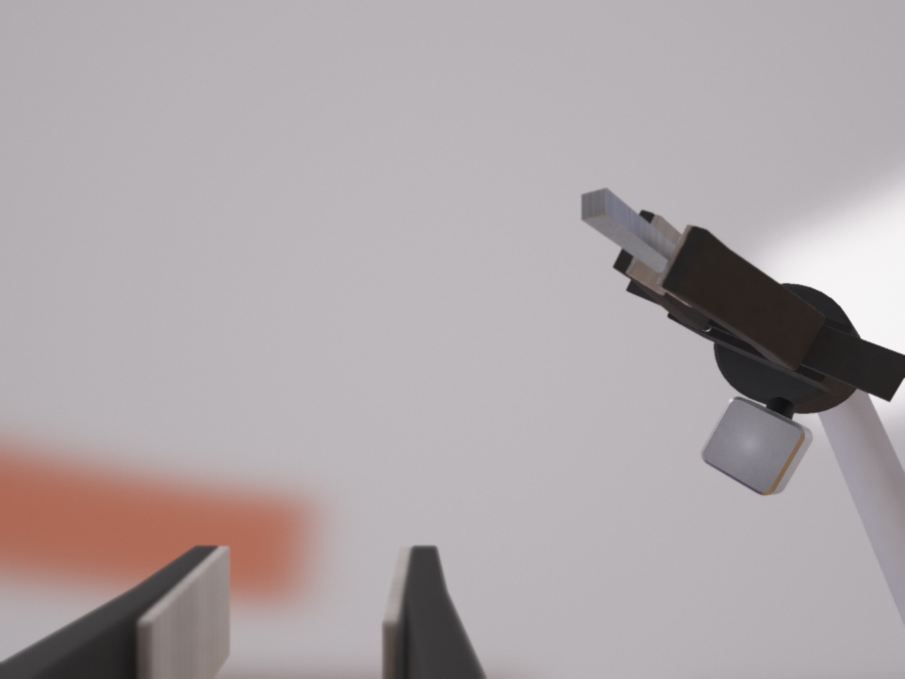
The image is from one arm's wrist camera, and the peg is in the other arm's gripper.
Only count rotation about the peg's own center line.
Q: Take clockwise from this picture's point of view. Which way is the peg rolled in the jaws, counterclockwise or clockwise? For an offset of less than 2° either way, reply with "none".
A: Counterclockwise
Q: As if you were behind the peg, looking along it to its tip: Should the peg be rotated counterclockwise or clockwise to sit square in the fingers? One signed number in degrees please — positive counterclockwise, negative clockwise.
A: 30
